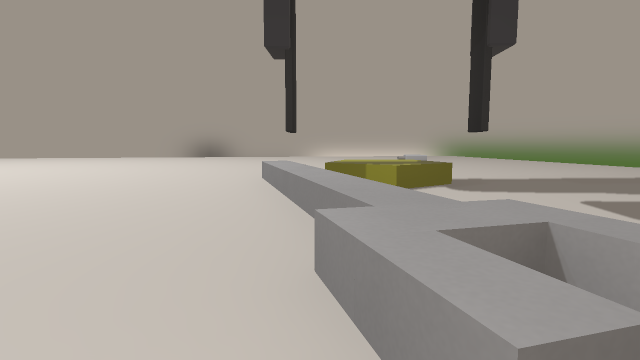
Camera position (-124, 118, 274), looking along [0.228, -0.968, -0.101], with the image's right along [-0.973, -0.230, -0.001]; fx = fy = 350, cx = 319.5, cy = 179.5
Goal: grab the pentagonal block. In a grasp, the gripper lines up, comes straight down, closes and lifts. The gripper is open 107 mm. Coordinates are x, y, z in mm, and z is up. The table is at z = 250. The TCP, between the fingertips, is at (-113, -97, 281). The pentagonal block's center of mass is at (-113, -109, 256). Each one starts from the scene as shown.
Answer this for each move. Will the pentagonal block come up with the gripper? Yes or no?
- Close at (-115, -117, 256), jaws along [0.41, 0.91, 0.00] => Yes
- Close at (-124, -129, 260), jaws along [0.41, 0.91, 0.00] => No
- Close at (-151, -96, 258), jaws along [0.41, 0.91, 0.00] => No
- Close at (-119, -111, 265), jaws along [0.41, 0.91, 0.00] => No
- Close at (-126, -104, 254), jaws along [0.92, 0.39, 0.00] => Yes
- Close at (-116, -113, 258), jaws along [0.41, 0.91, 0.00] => Yes
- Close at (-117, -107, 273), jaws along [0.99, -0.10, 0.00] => No
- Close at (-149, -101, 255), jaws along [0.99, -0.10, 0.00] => No
